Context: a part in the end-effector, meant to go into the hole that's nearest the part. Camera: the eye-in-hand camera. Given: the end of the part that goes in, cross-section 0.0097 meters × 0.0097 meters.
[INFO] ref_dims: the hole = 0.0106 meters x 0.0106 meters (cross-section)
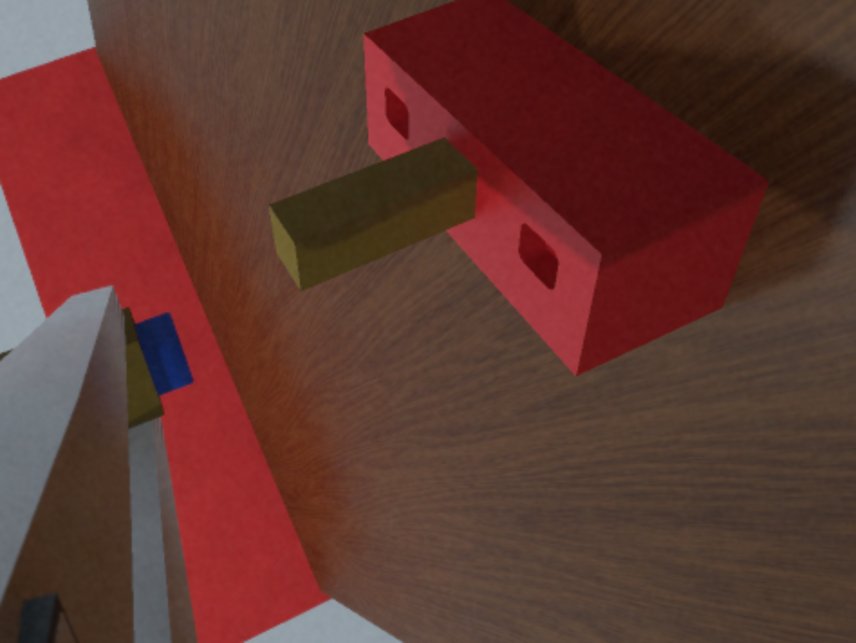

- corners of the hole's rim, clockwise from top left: [521, 218], [560, 256], [553, 294], [517, 256]

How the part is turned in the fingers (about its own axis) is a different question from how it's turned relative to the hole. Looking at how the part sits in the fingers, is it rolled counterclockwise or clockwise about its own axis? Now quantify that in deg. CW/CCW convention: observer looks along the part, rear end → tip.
0 degrees

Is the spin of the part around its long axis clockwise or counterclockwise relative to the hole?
counterclockwise
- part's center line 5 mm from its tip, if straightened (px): [152, 358]
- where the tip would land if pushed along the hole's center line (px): [542, 195]
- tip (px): [181, 346]
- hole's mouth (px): [537, 256]
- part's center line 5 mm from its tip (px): [152, 357]

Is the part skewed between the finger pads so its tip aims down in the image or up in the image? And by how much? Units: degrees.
0 degrees

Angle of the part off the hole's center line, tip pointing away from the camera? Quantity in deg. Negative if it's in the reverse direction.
-3

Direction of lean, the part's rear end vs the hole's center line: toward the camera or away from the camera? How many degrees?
away, 3 degrees
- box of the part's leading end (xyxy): [169, 309, 195, 384]

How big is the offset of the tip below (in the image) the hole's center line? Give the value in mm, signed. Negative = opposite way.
-9

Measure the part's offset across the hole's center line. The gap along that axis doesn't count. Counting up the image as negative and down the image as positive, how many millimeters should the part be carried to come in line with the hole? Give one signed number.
+9 mm
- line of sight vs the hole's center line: 63 degrees

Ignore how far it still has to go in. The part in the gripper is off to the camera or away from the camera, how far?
To the camera, 12 mm.

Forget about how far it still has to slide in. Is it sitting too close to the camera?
Yes
